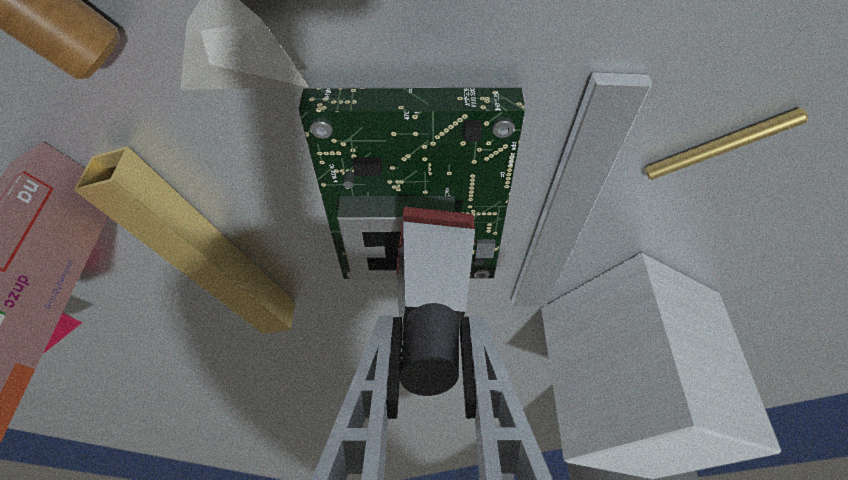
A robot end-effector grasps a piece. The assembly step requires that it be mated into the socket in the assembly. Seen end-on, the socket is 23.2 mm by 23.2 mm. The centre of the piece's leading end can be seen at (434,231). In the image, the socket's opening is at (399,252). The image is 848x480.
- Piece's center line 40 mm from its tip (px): (430,344)
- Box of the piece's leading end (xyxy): [400, 206, 470, 253]
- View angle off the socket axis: 55.2°
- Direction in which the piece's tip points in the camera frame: [0.03, -0.78, 0.62]
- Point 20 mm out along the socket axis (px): (397,303)

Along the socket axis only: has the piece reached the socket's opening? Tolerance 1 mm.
Yes
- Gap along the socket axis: 0.1 cm
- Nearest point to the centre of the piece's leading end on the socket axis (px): (399,254)
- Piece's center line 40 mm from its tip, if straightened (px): (435,347)
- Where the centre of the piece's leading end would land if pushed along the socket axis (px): (434,228)

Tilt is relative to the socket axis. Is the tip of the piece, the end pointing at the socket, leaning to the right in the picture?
Yes

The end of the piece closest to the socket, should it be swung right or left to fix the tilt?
It should be swung left.

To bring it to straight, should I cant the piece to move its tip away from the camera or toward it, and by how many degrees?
Tip toward the camera, 2.2°

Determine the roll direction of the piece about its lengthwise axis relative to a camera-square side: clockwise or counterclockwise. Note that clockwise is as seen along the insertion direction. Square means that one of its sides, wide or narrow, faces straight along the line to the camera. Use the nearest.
Clockwise

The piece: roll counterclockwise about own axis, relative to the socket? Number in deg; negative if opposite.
-7.4

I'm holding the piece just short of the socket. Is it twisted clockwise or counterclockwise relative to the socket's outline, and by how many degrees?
Clockwise, 7.4 degrees.

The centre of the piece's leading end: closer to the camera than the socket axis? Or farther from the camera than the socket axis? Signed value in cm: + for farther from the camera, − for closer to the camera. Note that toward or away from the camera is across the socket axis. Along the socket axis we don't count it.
-1.3

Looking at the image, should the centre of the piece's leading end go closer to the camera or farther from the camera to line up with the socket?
Farther

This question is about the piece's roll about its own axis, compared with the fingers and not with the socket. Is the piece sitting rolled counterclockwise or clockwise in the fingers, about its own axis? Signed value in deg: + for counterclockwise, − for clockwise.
-7.4
